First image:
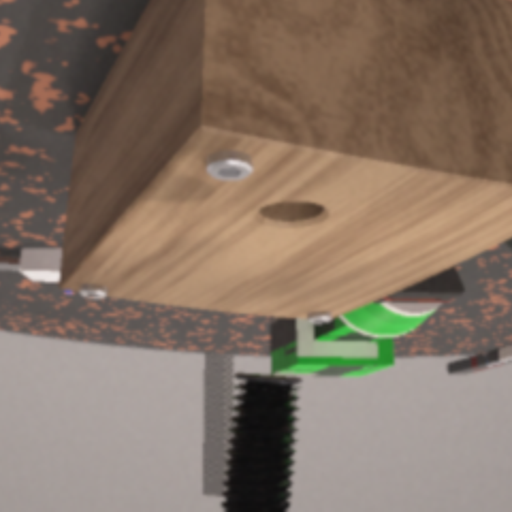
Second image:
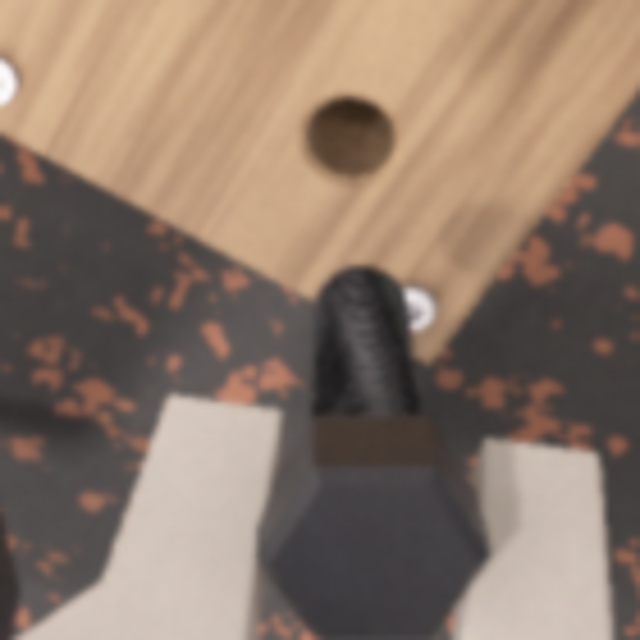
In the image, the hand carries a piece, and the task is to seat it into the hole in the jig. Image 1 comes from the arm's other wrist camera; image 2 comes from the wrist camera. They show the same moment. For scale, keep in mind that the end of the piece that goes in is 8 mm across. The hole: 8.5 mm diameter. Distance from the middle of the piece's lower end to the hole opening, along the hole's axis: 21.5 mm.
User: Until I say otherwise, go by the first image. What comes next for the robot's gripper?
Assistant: Tilt the piece's rear end 6° to the right and 10° toward the viewer, pivoting on its leading end. Move the piece 3.2 mm to the right and 4.6 mm away from the viewer. Then slide it straight in.
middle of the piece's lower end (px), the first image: [268, 375]
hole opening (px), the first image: [291, 215]
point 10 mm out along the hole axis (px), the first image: [294, 289]
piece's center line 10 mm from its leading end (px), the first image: [260, 459]
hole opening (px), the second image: [350, 140]
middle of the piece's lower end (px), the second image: [361, 306]
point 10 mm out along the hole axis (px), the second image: [339, 190]
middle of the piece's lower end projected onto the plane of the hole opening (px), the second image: [382, 186]
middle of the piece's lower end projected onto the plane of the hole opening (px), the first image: [265, 203]

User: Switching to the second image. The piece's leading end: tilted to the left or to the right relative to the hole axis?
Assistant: left

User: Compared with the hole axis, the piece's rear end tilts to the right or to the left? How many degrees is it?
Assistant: right, 5°
